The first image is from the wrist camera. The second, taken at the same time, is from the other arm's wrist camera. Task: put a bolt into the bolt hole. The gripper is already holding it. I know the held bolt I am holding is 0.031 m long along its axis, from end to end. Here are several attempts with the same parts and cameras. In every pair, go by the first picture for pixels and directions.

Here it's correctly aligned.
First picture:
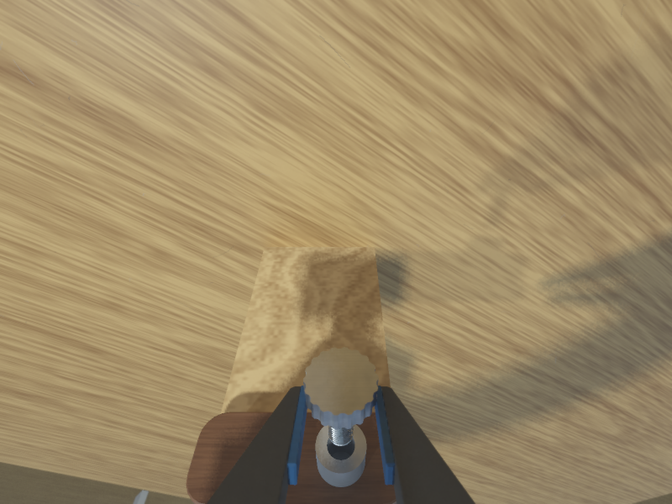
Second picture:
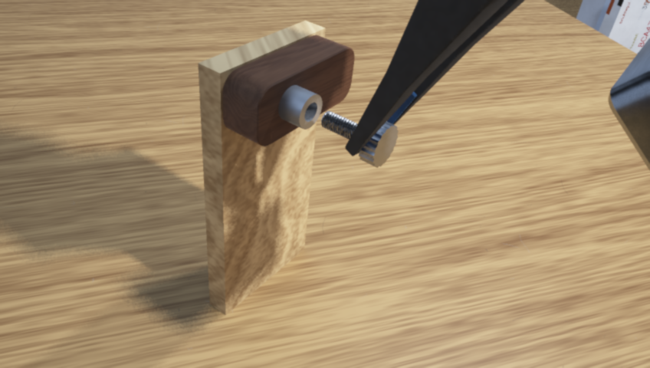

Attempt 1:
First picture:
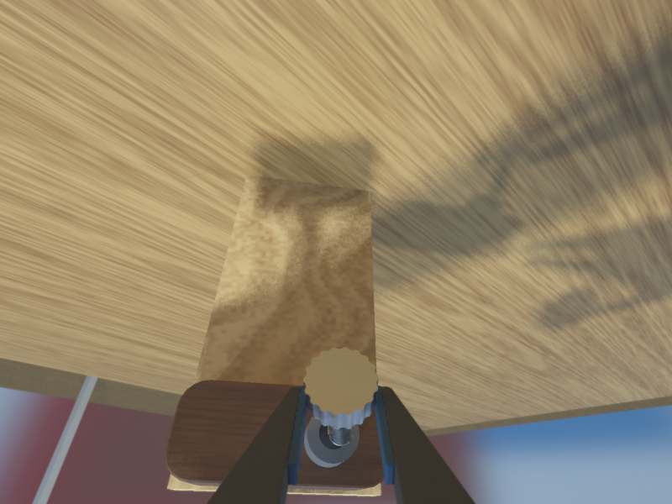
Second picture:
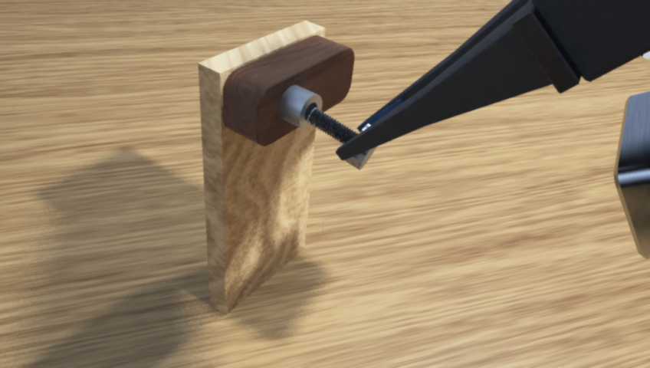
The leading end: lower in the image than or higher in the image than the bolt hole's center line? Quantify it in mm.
0 mm
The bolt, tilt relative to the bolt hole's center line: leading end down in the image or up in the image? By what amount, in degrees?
15 deg down
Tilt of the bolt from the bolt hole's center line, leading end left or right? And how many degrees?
9 deg right
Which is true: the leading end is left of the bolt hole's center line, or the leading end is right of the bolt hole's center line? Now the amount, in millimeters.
2 mm right
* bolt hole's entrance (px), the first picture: [333, 433]

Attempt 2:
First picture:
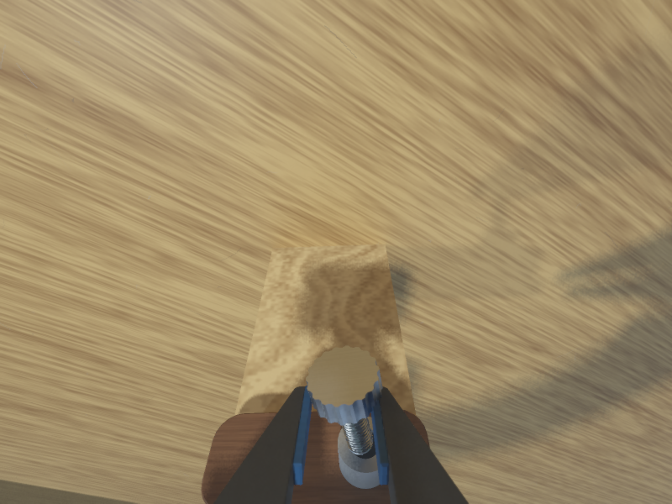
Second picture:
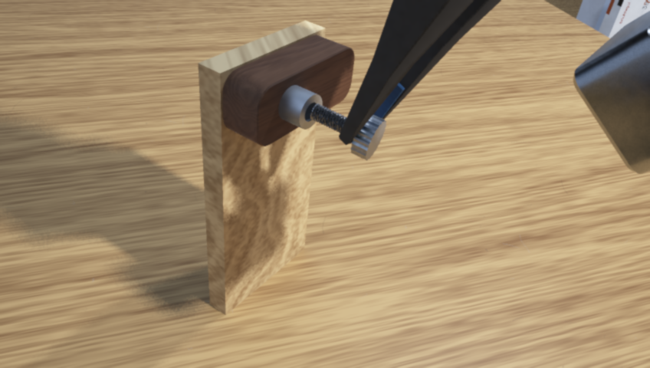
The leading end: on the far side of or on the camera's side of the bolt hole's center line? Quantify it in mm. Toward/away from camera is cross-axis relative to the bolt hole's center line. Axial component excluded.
0 mm
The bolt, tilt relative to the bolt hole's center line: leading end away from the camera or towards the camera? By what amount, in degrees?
6 deg towards
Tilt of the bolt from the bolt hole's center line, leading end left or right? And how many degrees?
9 deg right
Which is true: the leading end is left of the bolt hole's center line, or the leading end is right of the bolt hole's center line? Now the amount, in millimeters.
1 mm left
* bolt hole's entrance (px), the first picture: [364, 442]
